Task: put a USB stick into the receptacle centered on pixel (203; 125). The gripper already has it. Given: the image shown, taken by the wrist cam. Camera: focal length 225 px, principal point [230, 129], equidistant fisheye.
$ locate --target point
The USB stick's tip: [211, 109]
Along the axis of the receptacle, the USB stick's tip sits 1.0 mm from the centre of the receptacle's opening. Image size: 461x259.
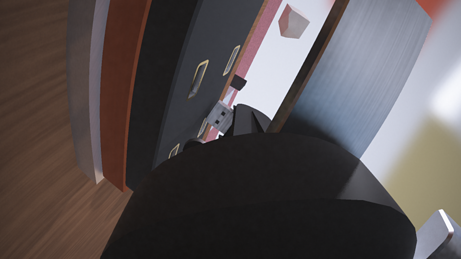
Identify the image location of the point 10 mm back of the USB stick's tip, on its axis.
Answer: [228, 121]
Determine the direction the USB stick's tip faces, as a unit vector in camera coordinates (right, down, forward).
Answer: [-0.81, -0.59, -0.04]
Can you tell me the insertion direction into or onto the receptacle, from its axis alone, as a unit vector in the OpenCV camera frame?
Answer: [-0.85, -0.52, 0.09]
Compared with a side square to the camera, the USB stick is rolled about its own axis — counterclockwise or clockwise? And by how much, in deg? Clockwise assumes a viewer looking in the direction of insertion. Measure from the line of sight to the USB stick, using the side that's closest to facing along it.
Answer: counterclockwise, 20°
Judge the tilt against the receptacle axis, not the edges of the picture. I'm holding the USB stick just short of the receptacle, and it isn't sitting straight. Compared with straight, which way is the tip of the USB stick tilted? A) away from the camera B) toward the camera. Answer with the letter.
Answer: B
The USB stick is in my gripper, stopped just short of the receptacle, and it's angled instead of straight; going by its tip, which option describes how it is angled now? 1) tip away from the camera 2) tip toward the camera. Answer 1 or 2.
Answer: 2
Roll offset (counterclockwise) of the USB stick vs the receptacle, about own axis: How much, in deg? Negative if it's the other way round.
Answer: -16
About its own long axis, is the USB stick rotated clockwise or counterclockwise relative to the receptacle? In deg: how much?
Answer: clockwise, 16°
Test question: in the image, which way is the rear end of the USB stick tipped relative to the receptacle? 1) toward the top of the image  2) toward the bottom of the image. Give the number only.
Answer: 2
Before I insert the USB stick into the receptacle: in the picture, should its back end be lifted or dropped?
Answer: Lifted
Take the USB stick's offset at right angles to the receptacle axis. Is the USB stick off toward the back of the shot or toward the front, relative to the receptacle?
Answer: Toward the front
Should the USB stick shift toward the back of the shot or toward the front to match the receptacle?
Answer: Toward the back
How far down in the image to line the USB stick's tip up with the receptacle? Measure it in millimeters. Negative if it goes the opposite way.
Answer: 9
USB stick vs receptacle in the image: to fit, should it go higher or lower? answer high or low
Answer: low
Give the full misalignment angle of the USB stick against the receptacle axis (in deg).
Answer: 9°
